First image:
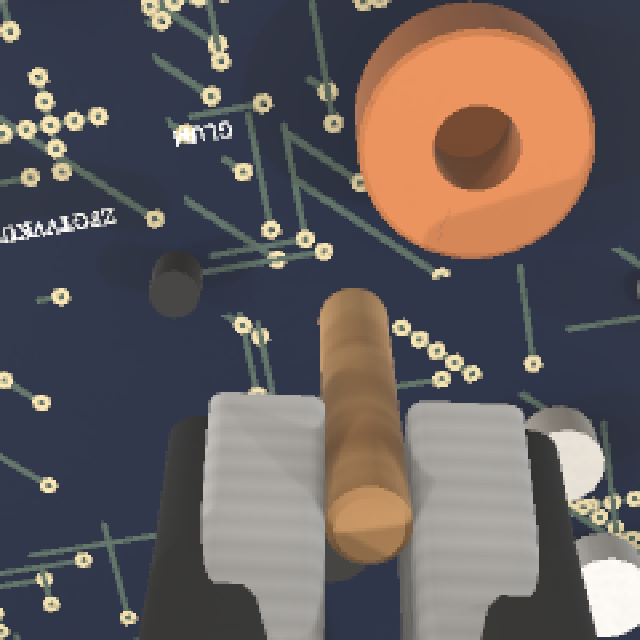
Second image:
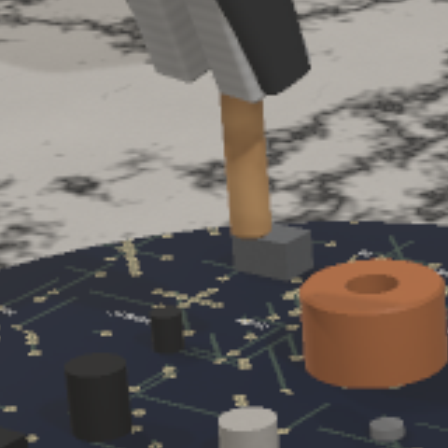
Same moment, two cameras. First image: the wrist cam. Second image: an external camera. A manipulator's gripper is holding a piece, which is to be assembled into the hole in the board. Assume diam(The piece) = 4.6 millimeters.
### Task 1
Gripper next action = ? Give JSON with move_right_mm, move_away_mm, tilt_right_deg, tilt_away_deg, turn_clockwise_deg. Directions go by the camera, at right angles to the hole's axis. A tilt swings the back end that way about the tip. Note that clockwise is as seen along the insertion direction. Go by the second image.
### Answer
{"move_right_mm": 13.0, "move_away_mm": 0.0, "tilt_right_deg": 0, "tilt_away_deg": 0, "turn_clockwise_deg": 0}

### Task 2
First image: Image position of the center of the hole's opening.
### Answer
[477, 148]

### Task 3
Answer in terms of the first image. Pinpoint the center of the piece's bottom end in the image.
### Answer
[353, 317]

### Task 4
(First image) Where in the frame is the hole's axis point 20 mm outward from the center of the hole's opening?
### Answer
[509, 244]

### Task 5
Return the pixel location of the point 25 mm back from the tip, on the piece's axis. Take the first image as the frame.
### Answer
[366, 487]

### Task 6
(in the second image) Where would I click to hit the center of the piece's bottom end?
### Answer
[251, 233]

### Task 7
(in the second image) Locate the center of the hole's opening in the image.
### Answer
[372, 284]

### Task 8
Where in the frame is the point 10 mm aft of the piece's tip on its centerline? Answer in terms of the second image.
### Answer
[245, 148]

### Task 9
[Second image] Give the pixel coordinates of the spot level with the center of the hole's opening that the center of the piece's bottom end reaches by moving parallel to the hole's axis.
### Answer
[256, 292]

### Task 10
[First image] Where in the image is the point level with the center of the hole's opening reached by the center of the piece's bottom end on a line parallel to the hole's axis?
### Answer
[350, 281]
